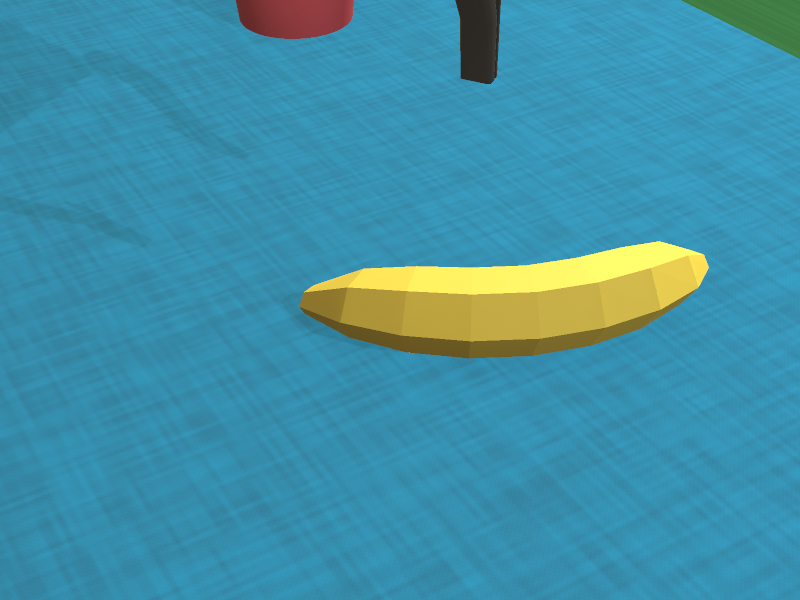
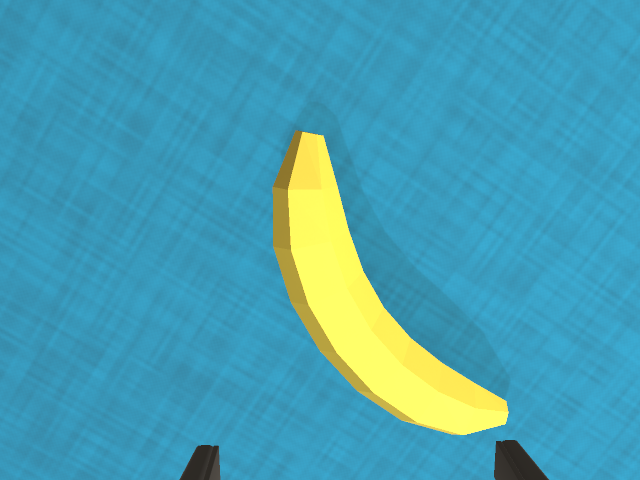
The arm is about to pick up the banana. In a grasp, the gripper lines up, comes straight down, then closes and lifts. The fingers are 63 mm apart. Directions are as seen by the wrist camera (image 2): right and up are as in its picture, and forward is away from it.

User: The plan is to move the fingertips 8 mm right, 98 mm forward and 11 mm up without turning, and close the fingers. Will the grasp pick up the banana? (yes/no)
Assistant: no
